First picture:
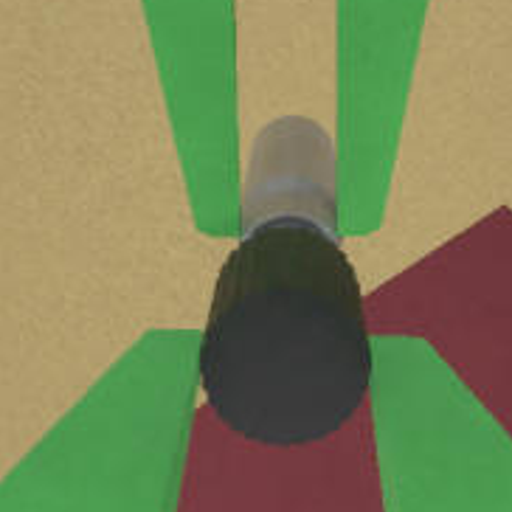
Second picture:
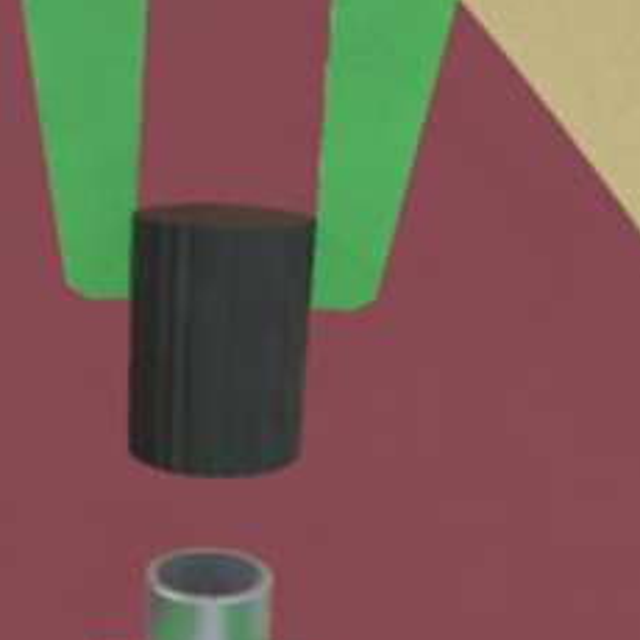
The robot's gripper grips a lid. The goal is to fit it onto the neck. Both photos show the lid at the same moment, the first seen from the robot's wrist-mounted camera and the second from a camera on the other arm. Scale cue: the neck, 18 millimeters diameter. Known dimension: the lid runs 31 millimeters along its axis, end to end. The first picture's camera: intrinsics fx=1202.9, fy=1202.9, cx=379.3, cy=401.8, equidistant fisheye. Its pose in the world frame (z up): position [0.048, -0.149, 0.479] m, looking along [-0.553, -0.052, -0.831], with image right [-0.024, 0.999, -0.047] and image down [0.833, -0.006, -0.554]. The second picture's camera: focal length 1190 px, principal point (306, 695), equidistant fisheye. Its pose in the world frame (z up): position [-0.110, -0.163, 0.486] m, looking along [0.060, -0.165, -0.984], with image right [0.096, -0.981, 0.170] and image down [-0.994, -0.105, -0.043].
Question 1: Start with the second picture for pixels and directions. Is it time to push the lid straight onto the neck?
Yes. It's lined up and straight, so guide it straight on.
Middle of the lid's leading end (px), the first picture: (287, 296)
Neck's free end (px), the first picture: (288, 264)
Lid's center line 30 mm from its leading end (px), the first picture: (285, 364)
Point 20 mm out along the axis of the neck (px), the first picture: (287, 300)
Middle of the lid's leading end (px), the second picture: (213, 448)
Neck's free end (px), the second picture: (209, 573)
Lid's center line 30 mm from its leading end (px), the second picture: (224, 225)
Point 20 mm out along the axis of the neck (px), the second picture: (214, 437)
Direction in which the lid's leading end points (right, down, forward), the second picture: [-0.07, 0.86, 0.51]
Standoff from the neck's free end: 18.4 mm
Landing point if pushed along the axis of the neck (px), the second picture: (209, 573)
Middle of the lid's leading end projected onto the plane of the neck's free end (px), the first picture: (288, 264)

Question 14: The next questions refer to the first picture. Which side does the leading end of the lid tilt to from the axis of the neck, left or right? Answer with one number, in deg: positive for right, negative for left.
0
